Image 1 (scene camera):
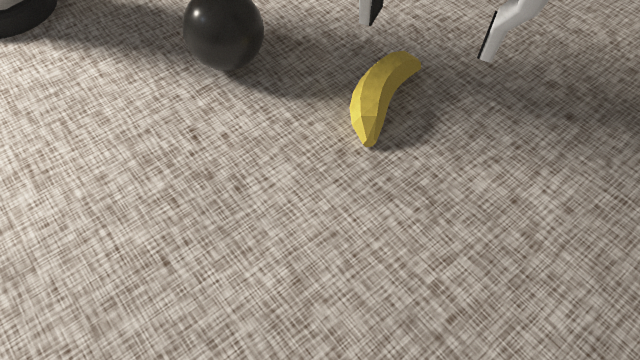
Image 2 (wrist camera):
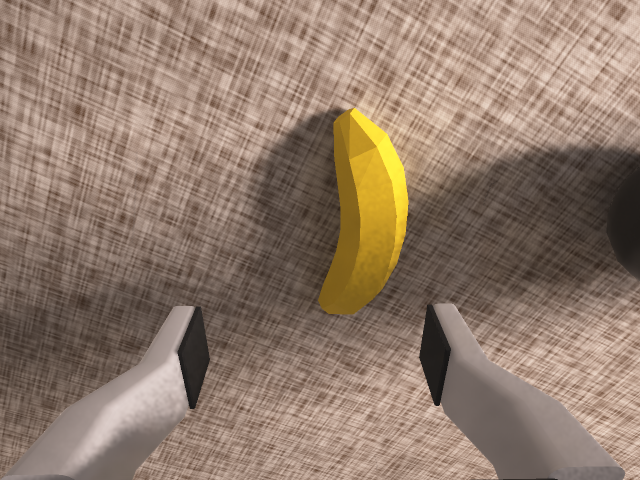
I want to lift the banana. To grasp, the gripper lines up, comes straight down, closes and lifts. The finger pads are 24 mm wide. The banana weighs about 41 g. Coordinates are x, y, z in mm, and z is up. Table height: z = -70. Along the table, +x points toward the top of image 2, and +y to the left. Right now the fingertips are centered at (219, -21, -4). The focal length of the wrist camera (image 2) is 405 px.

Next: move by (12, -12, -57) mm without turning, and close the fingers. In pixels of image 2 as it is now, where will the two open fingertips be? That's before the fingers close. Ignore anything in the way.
(258, 227) and (422, 226)

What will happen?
It's held firmly, and lifts cleanly.
